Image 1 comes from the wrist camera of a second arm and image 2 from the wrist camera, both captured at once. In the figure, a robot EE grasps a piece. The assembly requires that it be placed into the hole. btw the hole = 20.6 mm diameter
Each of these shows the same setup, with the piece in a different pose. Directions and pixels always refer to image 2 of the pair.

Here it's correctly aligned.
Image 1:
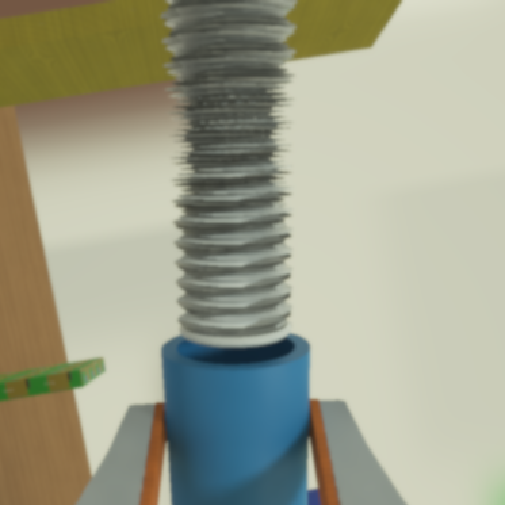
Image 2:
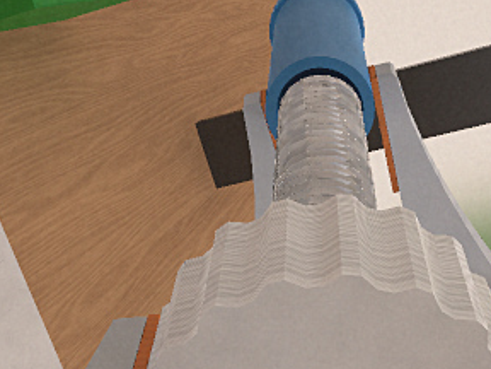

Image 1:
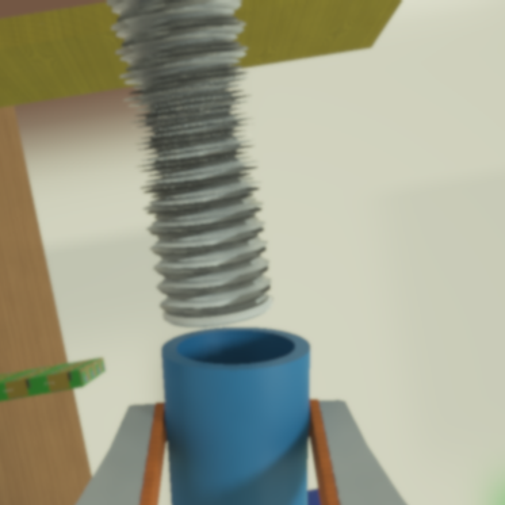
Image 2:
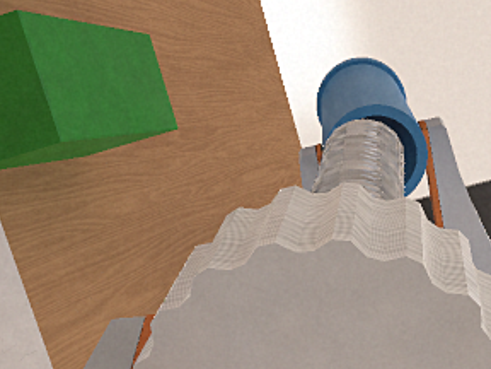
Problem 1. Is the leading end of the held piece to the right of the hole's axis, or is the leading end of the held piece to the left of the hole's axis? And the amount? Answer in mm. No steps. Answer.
3.3 mm left
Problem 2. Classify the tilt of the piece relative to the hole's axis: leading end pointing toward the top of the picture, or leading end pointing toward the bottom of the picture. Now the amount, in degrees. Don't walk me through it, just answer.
2 degrees up
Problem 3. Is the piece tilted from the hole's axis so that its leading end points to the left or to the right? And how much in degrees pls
6 degrees right
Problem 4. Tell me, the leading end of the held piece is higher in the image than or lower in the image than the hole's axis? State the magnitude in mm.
1.2 mm higher
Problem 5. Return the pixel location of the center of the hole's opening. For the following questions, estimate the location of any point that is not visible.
(375, 157)
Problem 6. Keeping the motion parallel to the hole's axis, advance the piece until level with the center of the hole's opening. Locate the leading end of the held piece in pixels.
(362, 152)

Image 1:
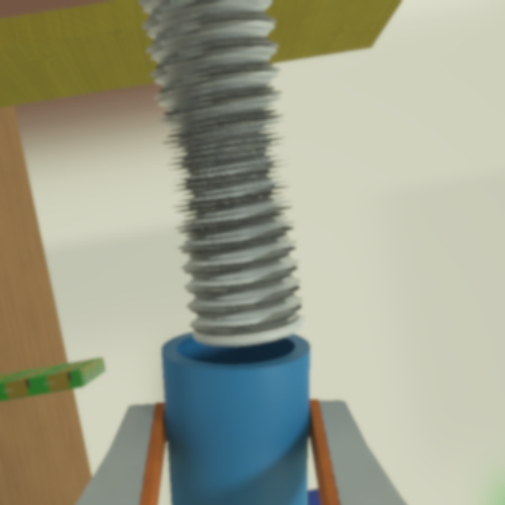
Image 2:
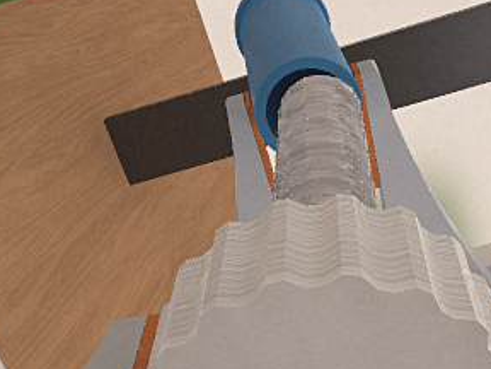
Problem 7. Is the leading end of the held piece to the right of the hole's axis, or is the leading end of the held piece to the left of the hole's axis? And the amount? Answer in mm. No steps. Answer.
2.2 mm right
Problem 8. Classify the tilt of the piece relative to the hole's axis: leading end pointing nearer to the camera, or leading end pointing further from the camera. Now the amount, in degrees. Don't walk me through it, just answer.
3 degrees further
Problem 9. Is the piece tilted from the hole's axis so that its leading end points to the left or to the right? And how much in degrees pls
6 degrees right
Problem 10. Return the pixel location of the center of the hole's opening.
(309, 111)
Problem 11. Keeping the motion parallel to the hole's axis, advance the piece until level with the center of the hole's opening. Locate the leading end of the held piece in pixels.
(318, 110)
